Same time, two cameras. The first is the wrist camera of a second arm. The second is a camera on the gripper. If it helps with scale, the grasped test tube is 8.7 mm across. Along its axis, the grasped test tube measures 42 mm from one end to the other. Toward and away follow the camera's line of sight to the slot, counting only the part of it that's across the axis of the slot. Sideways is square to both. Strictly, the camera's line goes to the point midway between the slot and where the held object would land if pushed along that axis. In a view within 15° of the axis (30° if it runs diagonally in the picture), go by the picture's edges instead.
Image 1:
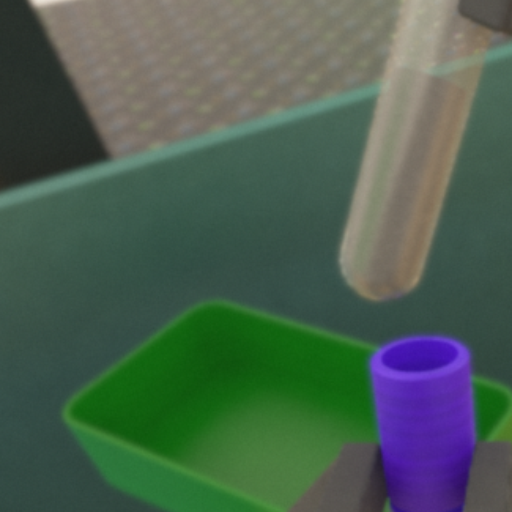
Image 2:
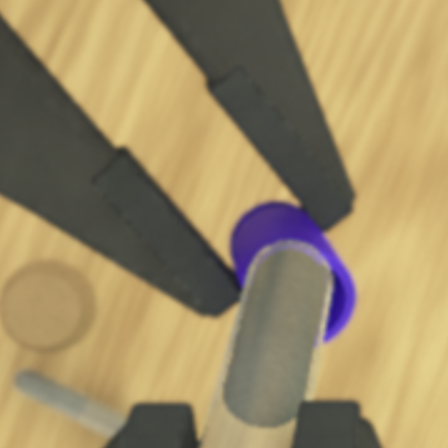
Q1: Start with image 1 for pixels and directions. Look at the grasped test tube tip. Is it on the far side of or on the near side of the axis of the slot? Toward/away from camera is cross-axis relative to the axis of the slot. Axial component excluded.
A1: Near side

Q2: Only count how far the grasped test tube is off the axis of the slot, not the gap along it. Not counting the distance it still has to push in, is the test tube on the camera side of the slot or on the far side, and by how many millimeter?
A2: On the camera side, 8.1 mm.

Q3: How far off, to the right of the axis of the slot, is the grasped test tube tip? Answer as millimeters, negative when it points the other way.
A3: -4.7

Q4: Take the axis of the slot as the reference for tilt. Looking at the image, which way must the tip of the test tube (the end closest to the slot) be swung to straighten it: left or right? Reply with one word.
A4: right

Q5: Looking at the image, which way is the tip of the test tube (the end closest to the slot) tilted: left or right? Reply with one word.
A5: left
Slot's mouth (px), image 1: (420, 355)
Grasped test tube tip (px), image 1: (372, 294)
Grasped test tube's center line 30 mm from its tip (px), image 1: (447, 19)
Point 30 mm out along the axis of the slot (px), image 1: (395, 111)
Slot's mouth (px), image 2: (305, 301)
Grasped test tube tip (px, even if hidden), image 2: (294, 262)
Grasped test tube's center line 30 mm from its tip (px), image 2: (254, 435)
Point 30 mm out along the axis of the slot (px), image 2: (360, 404)
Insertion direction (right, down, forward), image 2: [-0.32, -0.30, 0.90]
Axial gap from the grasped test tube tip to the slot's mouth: 11.7 mm
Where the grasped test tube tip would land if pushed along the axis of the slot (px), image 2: (277, 230)
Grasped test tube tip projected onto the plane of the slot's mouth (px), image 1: (384, 388)

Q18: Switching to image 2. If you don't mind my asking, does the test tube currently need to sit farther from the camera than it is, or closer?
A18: farther
